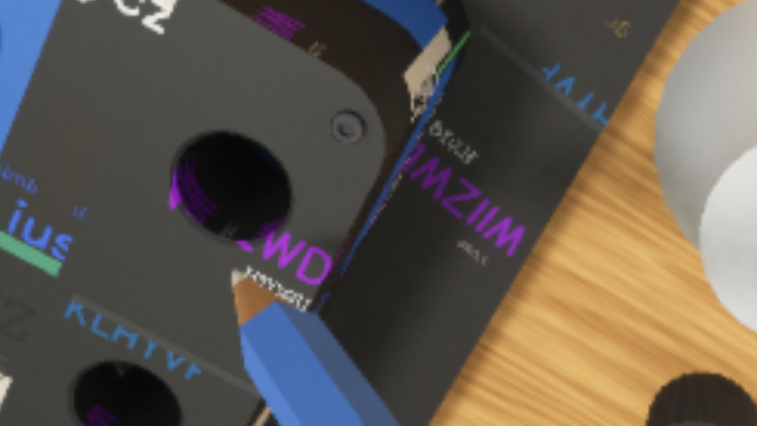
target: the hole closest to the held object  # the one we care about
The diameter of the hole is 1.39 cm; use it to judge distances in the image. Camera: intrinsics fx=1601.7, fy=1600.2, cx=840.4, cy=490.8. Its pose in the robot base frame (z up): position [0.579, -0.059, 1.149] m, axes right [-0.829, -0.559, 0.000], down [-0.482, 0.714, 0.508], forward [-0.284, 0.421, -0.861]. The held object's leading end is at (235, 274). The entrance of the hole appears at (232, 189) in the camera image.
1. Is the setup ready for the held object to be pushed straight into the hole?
Not yet. Tilt the held object's rear end 31° left, pivoting on its leading end. Shift the held object 4.6 mm left and 4.7 mm up in the image. Then push it straight in.
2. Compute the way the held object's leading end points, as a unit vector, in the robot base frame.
[0.42, 0.29, -0.86]
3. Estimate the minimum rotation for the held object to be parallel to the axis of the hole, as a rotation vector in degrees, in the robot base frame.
[-17, 25, 0]
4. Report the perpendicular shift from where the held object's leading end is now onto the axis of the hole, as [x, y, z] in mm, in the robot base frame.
[6.4, -1.4, 0.0]
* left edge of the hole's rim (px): (175, 189)
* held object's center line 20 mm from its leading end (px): (278, 336)
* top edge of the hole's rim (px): (220, 134)
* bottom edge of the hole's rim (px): (242, 242)
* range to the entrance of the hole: 21.4 cm
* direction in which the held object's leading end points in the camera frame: [-0.51, -0.44, 0.74]
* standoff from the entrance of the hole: 15.4 mm
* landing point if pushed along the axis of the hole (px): (275, 226)
